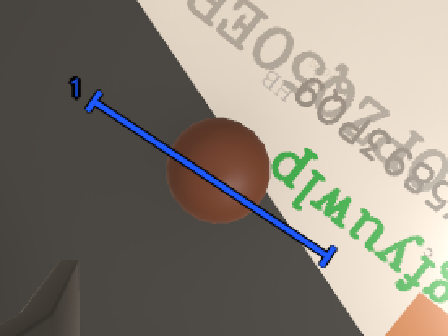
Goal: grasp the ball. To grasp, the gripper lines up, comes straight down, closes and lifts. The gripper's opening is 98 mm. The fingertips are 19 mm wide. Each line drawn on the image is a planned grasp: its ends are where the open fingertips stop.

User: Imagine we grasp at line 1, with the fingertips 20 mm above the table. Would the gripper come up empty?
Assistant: No
